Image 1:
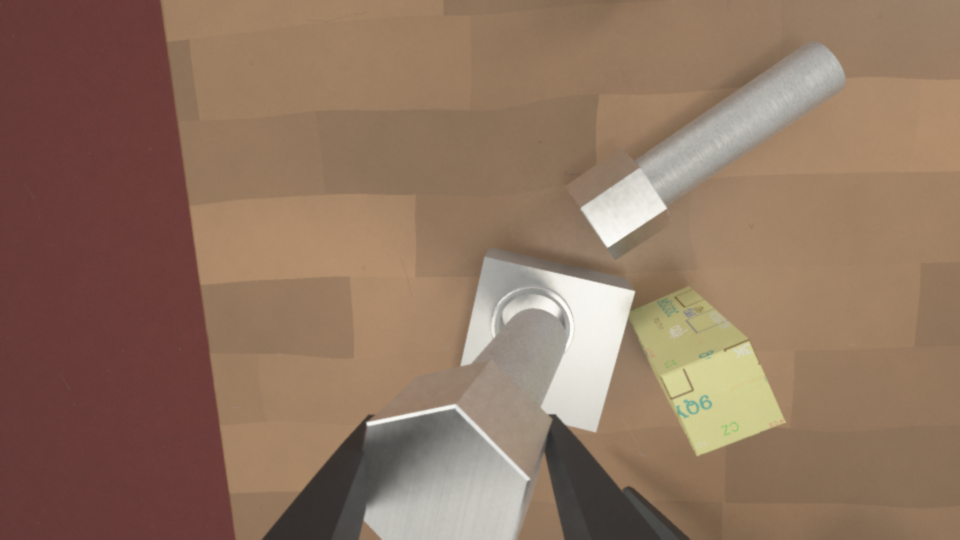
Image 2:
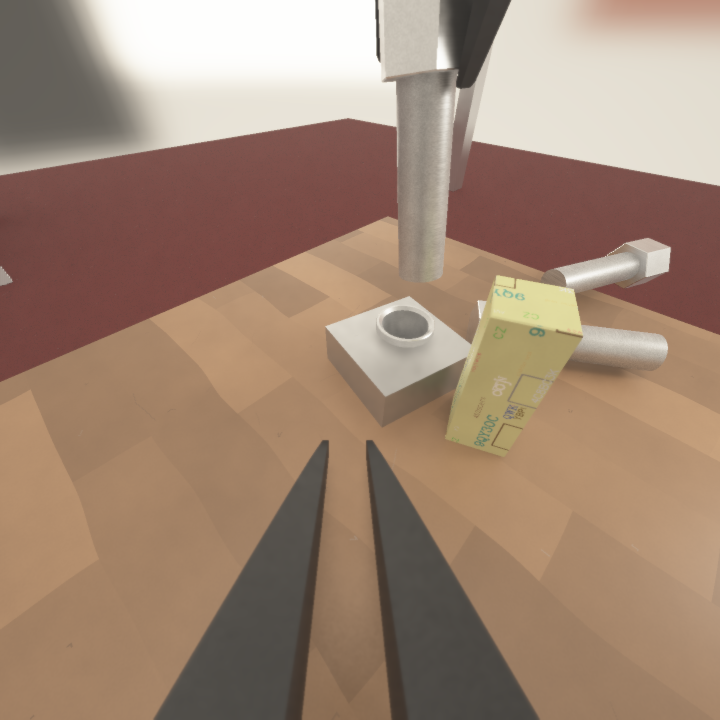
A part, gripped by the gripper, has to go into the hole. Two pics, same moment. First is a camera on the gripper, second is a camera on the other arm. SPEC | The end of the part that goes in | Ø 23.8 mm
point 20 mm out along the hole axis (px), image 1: x=531, y=342
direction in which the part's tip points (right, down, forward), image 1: [0.27, -0.17, 0.95]
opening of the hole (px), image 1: x=532, y=328
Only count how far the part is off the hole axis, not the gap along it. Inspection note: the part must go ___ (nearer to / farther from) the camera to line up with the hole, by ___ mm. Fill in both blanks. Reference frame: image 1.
Farther from, 5.1 mm
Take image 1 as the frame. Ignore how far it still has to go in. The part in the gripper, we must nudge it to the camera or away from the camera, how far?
Away from the camera, 5.1 mm.
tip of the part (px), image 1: x=535, y=339
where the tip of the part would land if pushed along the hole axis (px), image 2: x=412, y=319
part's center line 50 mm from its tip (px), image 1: x=505, y=386
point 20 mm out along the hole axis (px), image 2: x=409, y=293
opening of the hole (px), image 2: x=405, y=321
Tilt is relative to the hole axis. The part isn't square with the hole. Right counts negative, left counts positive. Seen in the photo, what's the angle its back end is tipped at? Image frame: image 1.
9°
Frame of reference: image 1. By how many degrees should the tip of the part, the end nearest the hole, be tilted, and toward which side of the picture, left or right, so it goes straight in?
9° to the left
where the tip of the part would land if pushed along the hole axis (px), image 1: x=536, y=316
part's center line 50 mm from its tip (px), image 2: x=423, y=168
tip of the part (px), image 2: x=420, y=273
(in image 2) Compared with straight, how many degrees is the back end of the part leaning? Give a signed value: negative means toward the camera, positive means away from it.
+6°
